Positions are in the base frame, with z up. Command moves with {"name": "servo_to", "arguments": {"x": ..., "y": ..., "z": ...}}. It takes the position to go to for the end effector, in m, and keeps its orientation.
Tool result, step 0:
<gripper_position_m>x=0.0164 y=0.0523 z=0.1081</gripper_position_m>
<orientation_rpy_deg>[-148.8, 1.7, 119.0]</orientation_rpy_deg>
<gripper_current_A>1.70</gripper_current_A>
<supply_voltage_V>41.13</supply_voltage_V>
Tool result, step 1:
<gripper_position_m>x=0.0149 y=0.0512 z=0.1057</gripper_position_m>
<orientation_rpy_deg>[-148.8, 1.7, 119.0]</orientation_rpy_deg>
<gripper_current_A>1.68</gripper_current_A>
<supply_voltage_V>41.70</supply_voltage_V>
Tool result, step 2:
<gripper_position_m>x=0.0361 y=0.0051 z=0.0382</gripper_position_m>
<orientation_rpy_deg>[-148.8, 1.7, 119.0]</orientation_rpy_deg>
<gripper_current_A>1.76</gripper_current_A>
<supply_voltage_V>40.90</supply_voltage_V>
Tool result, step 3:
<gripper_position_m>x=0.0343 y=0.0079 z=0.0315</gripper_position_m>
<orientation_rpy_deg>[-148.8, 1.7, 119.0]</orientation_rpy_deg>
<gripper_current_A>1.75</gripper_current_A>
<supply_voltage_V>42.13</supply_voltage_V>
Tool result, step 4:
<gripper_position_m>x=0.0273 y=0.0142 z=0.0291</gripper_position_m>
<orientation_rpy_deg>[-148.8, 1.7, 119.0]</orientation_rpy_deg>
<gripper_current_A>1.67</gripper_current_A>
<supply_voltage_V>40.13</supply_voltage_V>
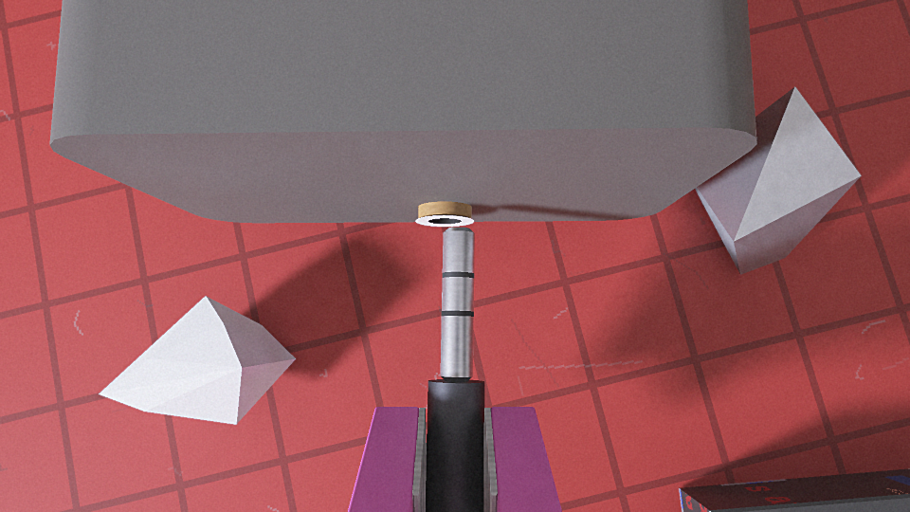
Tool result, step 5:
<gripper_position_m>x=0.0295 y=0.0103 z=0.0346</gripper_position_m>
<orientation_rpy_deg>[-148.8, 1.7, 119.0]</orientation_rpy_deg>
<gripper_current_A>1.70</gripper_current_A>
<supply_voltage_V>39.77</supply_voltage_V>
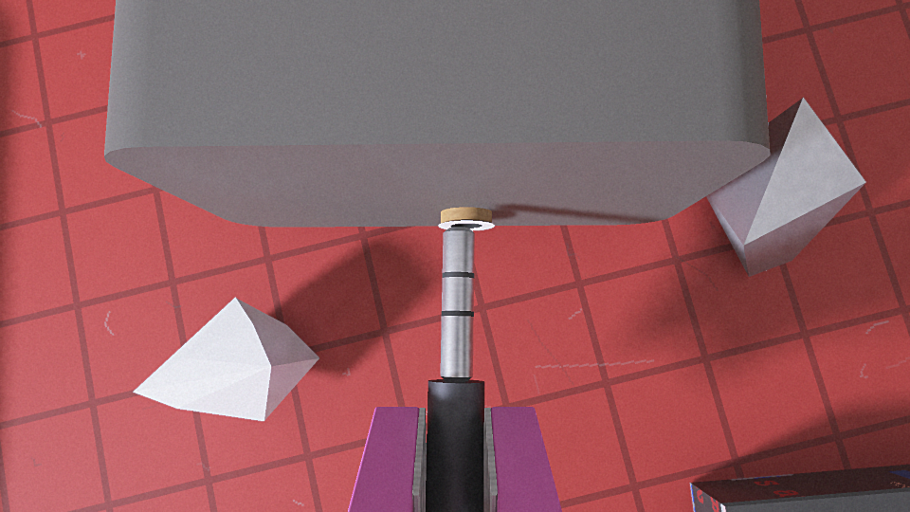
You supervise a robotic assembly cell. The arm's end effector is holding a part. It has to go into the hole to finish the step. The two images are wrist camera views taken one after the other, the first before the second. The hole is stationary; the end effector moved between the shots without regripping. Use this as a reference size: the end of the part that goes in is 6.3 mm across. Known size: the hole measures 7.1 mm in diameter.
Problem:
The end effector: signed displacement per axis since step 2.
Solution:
x=-0.0066 y=0.0052 z=-0.0036
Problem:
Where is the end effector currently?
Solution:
x=0.0295 y=0.0103 z=0.0346
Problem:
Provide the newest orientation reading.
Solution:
[-148.8, 1.7, 119.0]
